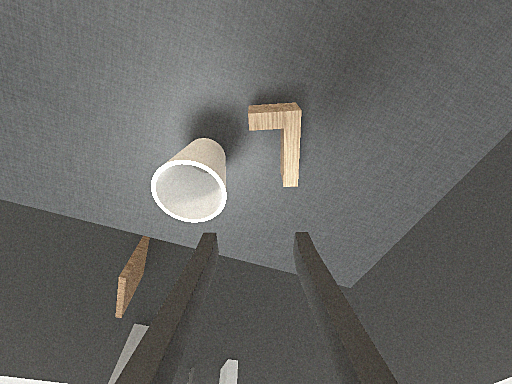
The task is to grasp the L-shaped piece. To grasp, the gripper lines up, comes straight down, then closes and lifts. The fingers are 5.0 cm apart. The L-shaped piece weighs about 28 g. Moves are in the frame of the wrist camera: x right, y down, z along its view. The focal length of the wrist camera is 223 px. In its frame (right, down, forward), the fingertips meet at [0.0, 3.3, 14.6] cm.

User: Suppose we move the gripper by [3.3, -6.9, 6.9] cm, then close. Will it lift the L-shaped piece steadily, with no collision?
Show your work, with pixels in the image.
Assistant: Open fingertips: [263, 155] and [315, 155]
Their height above the table: 2.4 cm
Way in: clear.
The fingers overlap it by 0.8 cm from their tips.
Width at the pads: 1.4 cm
Once gripped, the pads press on it head-on.
Weight: about 28 g
Center of mass: [282, 138], 1.6 cm horizontally from the middle of where it's gripped
The pads can hold that.
Answer: Yes.
